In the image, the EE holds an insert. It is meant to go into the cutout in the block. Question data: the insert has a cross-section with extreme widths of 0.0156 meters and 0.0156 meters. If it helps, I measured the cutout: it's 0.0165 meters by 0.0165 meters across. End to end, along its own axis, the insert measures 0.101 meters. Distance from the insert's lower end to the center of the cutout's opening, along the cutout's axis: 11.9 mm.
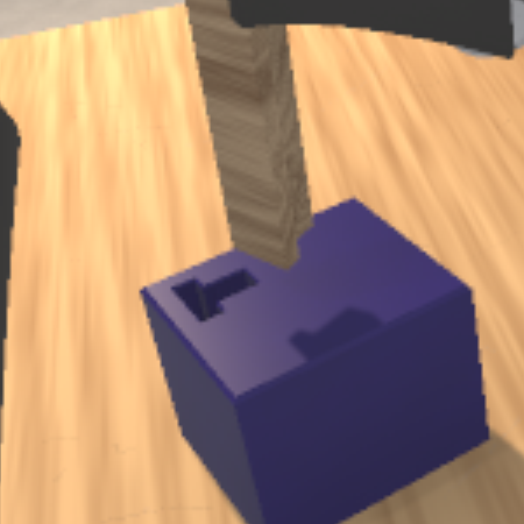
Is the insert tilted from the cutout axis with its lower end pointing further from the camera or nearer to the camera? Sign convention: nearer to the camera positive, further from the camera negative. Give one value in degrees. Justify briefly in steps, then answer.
Lower end at [281, 242]
50 mm back along its center line: [251, 53]
If it were straight, that would be at [239, 40]
The difference has a component of 12.6 px nearer to the camera
At about 1.97 px/mm, that's 12.6 / 1.97 = 6.4 mm
Its top leans asin(6.4 / 50) = 7° that way, so its lower end points further from the camera
=> -7

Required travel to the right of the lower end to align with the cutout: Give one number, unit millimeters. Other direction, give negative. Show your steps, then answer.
Lower end at [281, 242], cutout at [219, 289]
Gap along the axis ≈ 11.9 mm
Pushed straight in, it lands at [290, 284]
Its miss has a component of 70.8 px to the right
Scale that way ≈ 4.37 px/mm
Offset = 70.8 / 4.37 = 16.2 mm
=> -16.2

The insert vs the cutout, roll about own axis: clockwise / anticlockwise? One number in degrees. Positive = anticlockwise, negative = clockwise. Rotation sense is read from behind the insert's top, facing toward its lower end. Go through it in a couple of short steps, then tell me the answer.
Across its lower end, its midline runs from [258, 232] to [305, 252]
Matched to the cutout, that would run from [267, 226] to [296, 258]
So it's rolled about 23° anticlockwise
=> 23
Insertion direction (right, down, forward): [0.11, 0.85, 0.52]
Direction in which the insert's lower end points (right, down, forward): [0.05, 0.79, 0.61]
